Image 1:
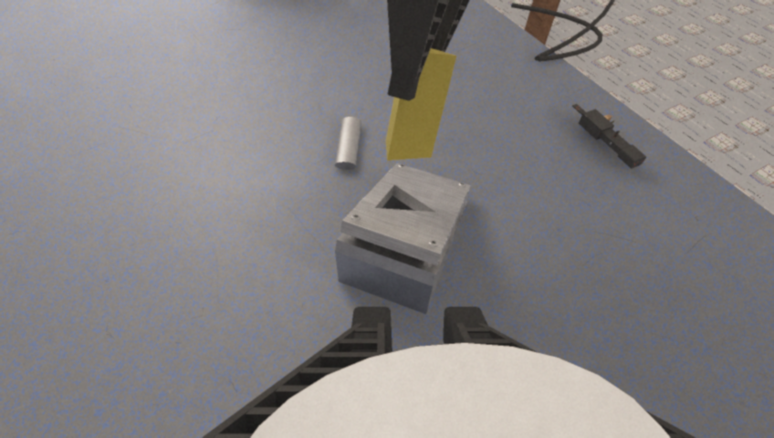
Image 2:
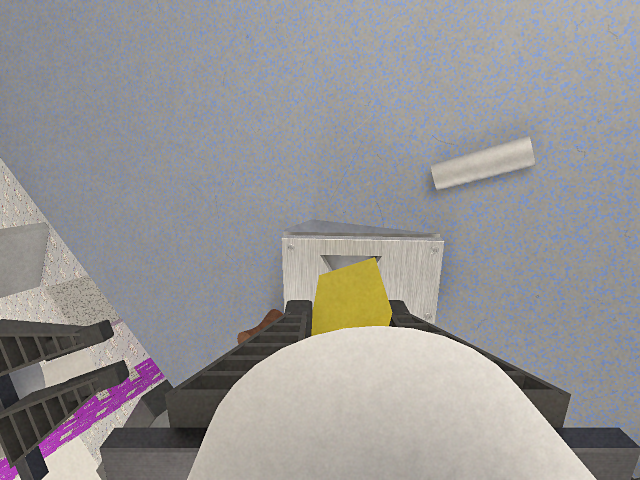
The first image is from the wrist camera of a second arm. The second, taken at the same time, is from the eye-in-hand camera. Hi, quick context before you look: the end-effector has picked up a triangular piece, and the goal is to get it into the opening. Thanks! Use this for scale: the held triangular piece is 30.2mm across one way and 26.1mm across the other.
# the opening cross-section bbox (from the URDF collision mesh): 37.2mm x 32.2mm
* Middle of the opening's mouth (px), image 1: (401, 201)
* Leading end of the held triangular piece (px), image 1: (401, 152)
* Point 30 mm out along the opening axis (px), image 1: (412, 154)
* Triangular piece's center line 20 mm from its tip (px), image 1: (408, 118)
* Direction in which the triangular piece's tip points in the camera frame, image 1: [-0.18, 0.85, 0.49]
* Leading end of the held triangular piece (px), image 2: (352, 281)
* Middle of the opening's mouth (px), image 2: (350, 272)
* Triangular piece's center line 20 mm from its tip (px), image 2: (353, 298)
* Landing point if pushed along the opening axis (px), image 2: (350, 262)
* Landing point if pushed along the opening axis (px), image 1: (391, 197)

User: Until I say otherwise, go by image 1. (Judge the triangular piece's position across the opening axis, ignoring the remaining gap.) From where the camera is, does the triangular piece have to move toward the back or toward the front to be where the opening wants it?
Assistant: front

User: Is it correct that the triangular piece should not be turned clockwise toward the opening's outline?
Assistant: No

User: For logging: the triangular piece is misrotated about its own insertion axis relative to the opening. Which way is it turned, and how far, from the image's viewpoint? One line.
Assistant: counterclockwise 21 degrees
